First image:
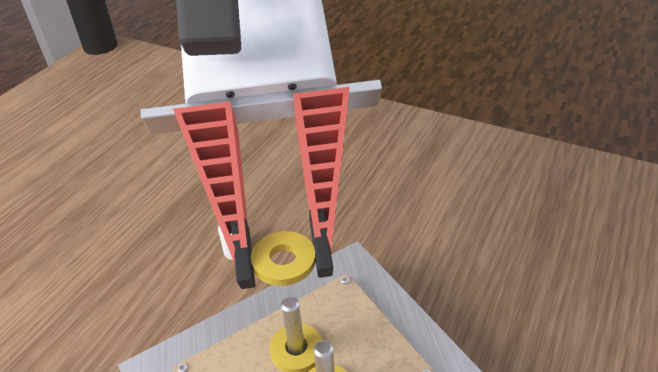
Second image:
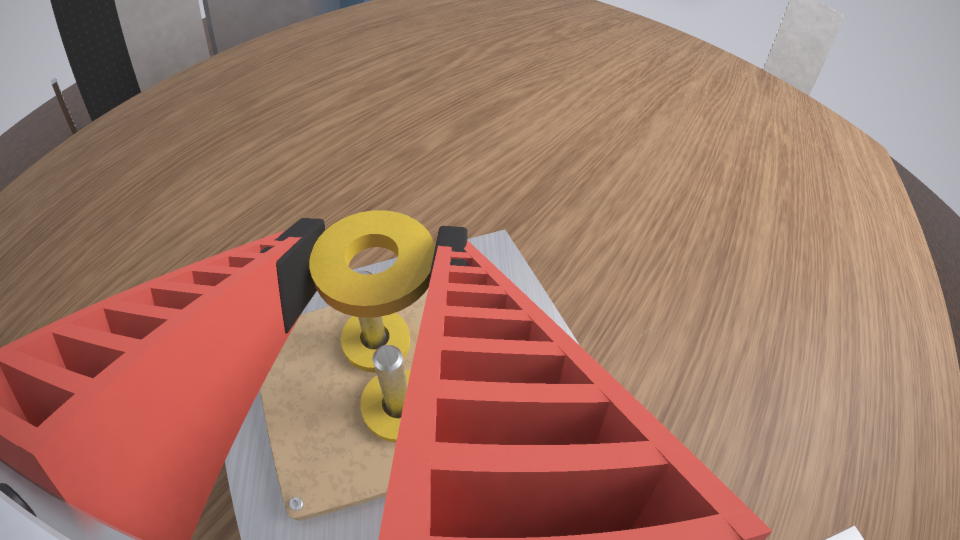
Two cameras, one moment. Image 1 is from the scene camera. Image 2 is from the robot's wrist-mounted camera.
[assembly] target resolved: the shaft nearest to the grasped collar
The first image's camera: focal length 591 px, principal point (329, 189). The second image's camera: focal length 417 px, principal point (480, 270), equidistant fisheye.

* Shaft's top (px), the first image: (289, 302)
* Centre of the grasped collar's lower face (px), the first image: (283, 261)
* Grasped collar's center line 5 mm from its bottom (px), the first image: (283, 254)
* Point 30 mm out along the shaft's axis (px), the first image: (284, 268)
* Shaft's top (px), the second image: (387, 356)
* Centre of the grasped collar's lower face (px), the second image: (374, 266)
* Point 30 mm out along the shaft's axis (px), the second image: (376, 304)
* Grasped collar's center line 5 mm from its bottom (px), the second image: (371, 253)
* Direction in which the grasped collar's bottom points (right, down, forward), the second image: [-0.07, 0.65, 0.76]
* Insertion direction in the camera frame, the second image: [-0.08, 0.64, 0.76]
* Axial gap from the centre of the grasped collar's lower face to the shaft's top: 40.9 mm
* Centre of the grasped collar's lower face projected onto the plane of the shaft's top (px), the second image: (388, 344)
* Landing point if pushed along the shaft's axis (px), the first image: (291, 309)
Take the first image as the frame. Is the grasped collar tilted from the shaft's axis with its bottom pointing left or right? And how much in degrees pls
Left, 1°
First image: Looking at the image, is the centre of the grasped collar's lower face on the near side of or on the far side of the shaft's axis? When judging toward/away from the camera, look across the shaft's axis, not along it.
Near side
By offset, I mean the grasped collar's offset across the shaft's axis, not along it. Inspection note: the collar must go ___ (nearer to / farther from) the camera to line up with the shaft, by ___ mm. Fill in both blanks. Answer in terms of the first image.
Farther from, 4.7 mm
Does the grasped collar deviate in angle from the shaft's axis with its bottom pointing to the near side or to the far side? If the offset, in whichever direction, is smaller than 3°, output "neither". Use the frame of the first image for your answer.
neither
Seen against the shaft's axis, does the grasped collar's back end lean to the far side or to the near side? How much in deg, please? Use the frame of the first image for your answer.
0°
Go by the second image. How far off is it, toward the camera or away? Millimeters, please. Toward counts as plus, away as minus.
-4.5 mm
